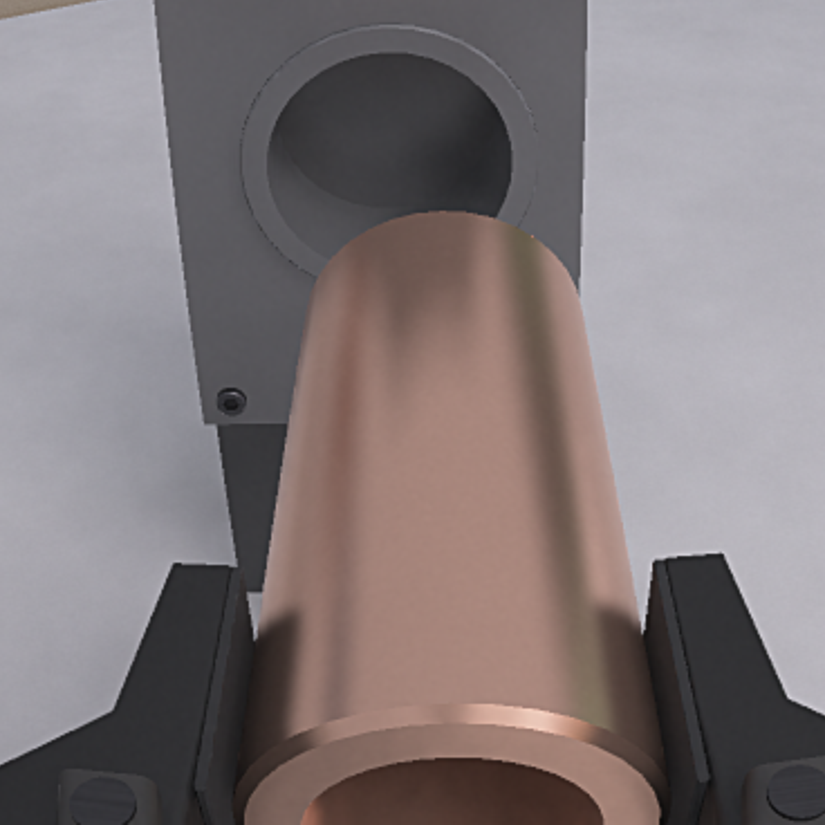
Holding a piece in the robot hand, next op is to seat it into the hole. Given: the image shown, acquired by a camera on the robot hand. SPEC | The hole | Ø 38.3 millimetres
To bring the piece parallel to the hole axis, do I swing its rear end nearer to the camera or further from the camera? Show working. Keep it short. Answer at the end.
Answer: If it were straight, the piece would be seen about 33° from end-on
It's seen about 35° from end-on
Its rear end leans 35 - 33 = 2° further from the camera, so its leading end points nearer to the camera
Answer: nearer
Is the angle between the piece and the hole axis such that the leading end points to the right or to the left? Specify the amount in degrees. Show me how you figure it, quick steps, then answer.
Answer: Leading end at (444,330)
50 mm back along its center line: (449,641)
If it were straight, that would be at (481,628)
The difference has a component of 32.7 px to the left
At about 11.27 px/mm, that's 32.7 / 11.27 = 2.9 mm
Its rear end leans asin(2.9 / 50) = 3° that way, so its leading end points to the right
Answer: right, 3°
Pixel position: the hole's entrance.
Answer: (389,167)
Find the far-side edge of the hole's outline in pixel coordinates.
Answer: (400,273)
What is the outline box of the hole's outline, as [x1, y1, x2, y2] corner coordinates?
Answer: [266, 53, 511, 273]
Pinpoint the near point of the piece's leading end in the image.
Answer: (434,211)
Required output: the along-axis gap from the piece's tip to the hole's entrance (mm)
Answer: 45.1 mm
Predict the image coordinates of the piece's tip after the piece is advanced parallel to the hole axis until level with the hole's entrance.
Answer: (424,172)
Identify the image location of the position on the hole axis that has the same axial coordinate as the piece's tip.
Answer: (399,325)
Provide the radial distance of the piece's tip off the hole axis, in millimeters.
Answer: 5.5 mm
